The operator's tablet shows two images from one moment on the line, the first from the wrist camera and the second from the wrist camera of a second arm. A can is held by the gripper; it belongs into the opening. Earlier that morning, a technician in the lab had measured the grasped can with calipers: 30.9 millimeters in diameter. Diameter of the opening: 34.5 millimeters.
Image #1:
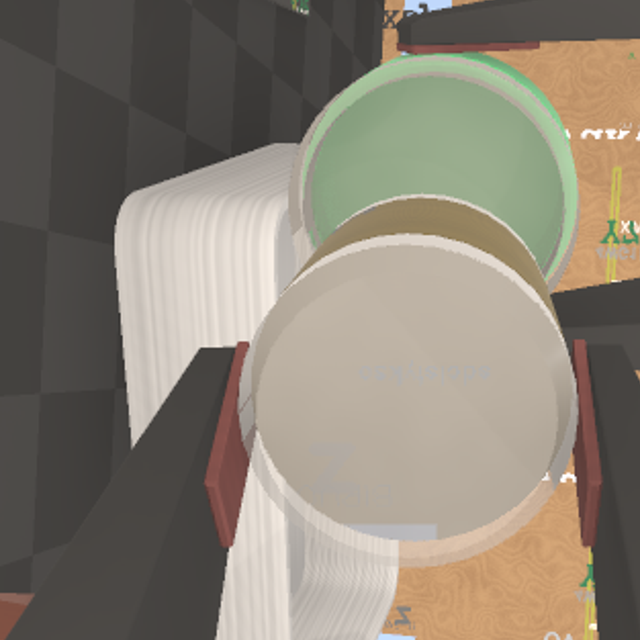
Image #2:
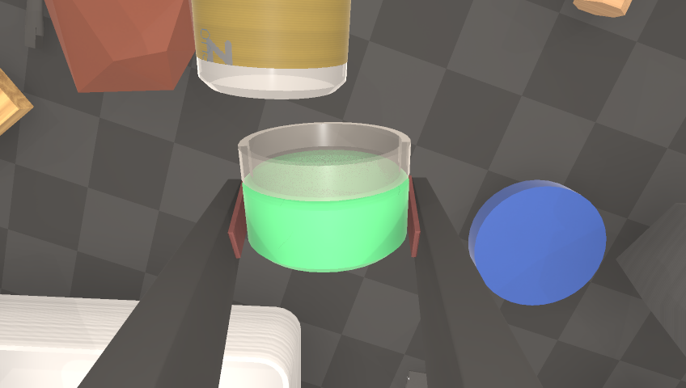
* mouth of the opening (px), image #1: [432, 211]
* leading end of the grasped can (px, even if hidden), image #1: [424, 317]
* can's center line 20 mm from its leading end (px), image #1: [416, 361]
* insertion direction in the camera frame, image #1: [0.09, -0.35, 0.93]
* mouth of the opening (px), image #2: [324, 139]
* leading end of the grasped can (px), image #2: [274, 85]
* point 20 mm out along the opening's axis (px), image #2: [321, 46]
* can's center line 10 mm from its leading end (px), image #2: [273, 36]
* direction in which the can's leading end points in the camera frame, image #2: [-0.06, 0.90, 0.42]
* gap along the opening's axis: 12.1 mm
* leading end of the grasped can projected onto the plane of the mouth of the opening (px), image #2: [278, 140]
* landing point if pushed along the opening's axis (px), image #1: [433, 289]
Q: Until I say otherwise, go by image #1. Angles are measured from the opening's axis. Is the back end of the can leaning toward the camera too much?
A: Yes
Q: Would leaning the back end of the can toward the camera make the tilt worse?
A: Yes
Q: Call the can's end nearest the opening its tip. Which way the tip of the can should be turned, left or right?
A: It should be turned to the right.
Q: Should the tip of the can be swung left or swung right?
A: It should be swung right.
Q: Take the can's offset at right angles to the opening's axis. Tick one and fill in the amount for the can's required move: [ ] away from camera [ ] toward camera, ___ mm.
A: Toward camera, 10.0 mm
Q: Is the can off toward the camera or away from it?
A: away
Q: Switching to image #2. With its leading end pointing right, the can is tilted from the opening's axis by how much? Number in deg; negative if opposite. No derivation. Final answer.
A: -4
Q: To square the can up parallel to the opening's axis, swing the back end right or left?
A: left
